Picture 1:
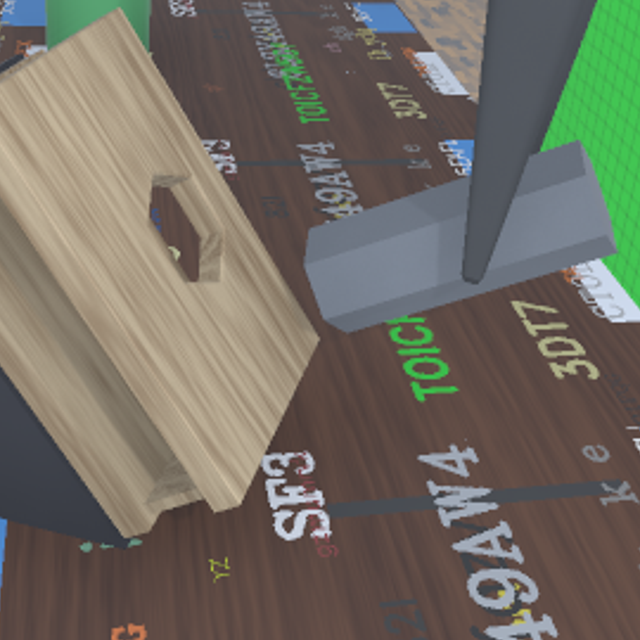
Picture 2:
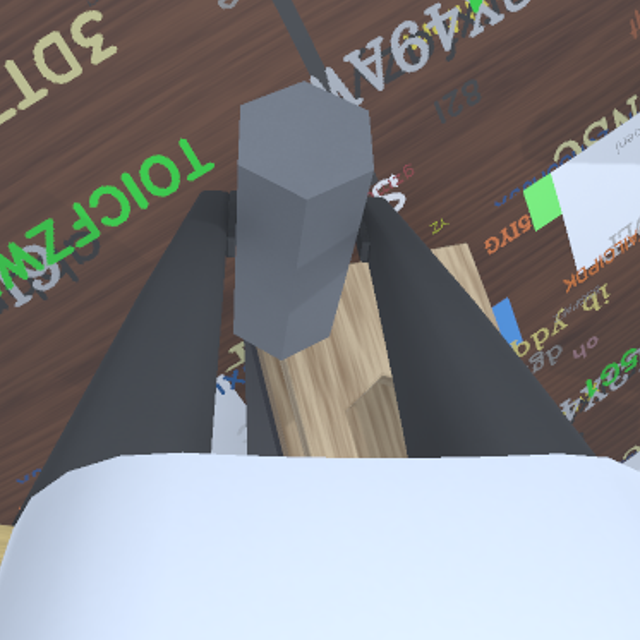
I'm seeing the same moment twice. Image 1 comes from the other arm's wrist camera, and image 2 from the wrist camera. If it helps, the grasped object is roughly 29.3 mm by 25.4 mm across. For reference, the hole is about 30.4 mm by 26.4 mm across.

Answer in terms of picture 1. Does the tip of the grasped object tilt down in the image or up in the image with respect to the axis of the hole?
up
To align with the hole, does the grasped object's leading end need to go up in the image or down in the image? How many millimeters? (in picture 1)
up, 25.1 mm
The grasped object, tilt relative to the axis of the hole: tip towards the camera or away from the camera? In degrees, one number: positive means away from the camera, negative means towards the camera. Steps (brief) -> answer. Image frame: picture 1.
If it were straight, the grasped object would be seen about 64° from end-on
It's seen about 70° from end-on
Its rear end leans 70 - 64 = 6° away from the camera, so its tip points towards the camera
Final answer: -6
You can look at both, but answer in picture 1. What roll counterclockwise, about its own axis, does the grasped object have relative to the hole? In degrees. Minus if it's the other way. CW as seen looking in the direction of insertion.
-15
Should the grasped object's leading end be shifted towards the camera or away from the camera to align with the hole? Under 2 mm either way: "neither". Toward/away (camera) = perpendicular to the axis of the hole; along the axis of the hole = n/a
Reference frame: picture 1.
towards
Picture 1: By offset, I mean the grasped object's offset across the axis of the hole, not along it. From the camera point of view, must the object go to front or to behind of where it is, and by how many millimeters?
To front, 36.6 mm
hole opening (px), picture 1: [188, 227]
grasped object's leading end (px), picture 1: [328, 281]
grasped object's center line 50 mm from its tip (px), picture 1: [508, 224]
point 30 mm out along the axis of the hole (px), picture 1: [294, 182]
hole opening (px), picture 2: [398, 425]
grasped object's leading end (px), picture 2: [281, 310]
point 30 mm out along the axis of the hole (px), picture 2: [435, 393]
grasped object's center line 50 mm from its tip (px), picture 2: [296, 204]
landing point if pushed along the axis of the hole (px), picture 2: [275, 325]
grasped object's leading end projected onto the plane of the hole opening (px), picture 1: [294, 293]
